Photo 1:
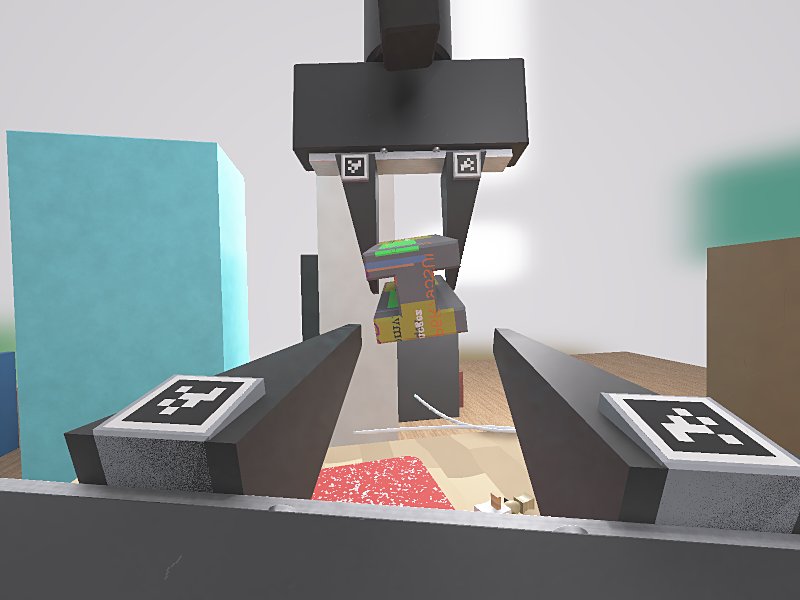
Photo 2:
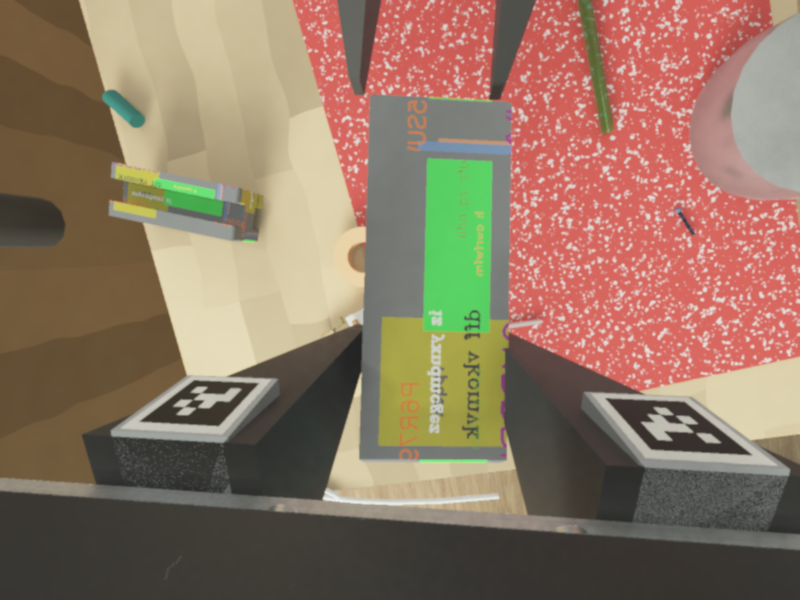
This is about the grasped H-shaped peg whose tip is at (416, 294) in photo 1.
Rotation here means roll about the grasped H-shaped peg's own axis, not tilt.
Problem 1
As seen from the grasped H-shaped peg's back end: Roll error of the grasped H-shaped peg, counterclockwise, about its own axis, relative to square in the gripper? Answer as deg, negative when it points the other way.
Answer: -7
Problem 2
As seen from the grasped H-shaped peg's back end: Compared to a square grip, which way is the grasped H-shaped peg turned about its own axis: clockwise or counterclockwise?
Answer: Clockwise
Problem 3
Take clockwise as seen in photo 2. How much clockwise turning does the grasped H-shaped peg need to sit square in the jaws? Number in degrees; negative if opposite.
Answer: -7
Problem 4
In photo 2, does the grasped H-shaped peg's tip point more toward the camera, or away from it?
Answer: Away
